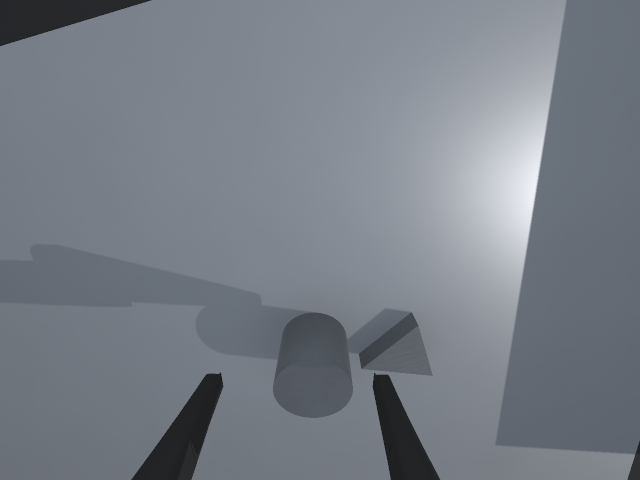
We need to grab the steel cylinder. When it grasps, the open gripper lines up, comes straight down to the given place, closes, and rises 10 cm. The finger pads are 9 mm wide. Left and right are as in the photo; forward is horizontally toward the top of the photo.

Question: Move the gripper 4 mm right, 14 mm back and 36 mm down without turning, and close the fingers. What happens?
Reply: It's held firmly, and lifts cleanly.

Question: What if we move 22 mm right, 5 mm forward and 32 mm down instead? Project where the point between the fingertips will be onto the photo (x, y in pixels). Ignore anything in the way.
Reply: (340, 325)

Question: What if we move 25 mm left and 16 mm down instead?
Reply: (251, 353)
